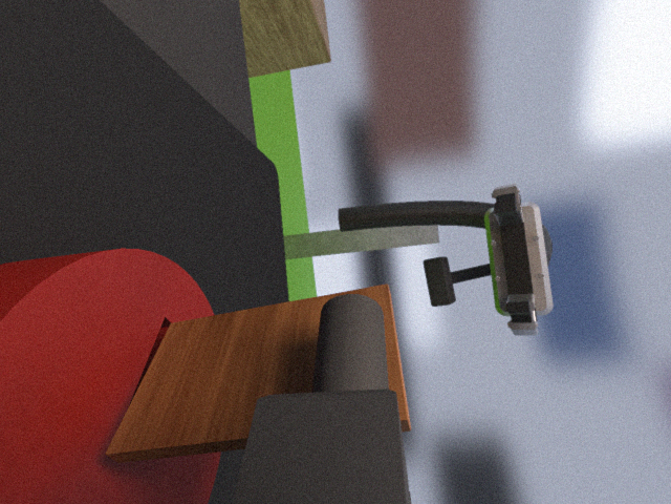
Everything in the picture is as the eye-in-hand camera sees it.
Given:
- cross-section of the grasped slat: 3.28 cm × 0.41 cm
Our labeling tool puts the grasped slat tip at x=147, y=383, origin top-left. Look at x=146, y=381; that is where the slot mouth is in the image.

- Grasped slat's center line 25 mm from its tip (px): x=246, y=368
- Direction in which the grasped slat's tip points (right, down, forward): [-0.97, 0.20, 0.17]
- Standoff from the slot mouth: 4 mm
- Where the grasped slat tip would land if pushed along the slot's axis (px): x=133, y=383
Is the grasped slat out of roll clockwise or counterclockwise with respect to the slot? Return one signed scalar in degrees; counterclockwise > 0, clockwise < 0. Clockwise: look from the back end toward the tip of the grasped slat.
-9.8
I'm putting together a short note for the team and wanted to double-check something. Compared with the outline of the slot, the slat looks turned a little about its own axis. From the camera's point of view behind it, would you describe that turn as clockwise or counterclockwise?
Clockwise
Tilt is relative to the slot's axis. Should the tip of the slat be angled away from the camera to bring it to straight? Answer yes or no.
no
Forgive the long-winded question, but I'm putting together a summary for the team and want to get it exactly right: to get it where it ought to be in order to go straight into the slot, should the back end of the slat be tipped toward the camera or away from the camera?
Away
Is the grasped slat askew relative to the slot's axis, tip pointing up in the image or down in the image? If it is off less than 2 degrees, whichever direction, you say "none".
Down
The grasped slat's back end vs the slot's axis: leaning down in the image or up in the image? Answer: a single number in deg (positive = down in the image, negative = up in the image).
-4.4
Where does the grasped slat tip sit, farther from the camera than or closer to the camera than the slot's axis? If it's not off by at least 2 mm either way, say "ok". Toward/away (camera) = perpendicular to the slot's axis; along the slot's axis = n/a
Closer
